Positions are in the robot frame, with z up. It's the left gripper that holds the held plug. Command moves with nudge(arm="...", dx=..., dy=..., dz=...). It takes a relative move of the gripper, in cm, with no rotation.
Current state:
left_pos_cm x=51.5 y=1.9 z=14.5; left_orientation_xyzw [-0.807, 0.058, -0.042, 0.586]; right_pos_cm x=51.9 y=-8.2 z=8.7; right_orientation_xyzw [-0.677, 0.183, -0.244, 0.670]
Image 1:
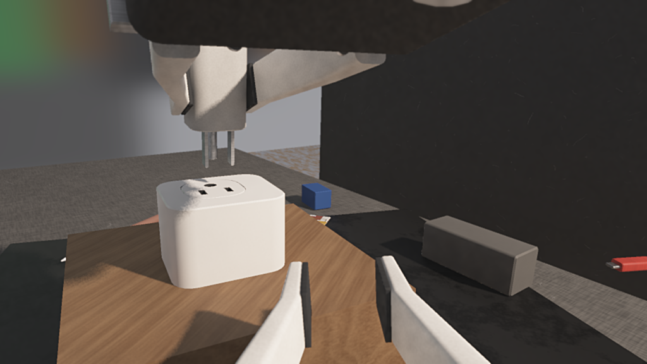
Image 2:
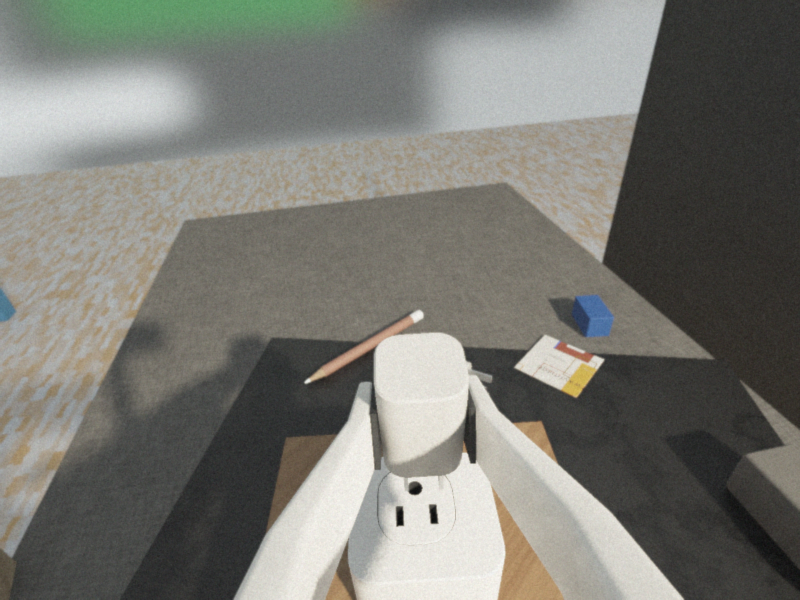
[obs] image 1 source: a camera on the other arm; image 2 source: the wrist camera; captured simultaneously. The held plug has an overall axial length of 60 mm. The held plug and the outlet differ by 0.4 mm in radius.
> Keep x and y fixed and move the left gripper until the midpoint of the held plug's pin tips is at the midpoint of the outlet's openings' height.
nudge(arm="left", dx=0.0, dy=0.0, dz=-1.2)

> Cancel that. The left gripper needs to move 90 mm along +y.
nudge(arm="left", dx=0.0, dy=9.0, dz=0.0)
